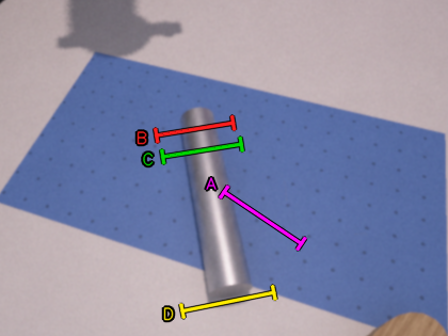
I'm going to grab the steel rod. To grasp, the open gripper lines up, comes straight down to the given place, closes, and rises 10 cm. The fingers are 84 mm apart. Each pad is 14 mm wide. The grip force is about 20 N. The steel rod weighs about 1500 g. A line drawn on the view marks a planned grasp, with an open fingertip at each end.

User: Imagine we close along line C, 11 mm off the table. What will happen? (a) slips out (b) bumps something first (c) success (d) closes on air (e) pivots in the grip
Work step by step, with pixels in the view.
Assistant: Open fingertips: (162, 156) and (241, 144)
Way in: clear.
The fingers overlap it by 26 mm from their tips.
Width at the pads: 36 mm
Once gripped, the pads press on it head-on.
Weight: about 1500 g
Center of mass: (211, 193), 55 mm horizontally from the middle of where it's gripped
That's more twist than the pads can resist.
Answer: e
